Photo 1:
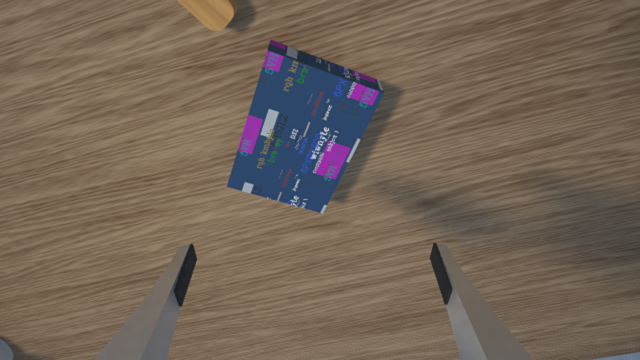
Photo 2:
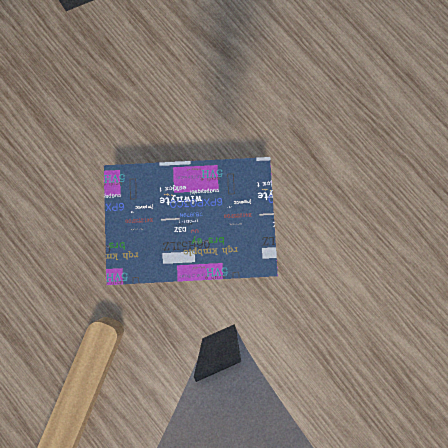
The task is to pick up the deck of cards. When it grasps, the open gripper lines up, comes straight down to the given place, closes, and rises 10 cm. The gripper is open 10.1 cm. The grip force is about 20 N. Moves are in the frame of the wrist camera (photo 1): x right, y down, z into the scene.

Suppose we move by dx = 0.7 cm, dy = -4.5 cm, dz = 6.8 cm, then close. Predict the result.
The fingers miss it, and close on air.

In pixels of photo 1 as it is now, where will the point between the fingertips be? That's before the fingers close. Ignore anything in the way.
[328, 155]

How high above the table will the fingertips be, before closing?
2.4 cm
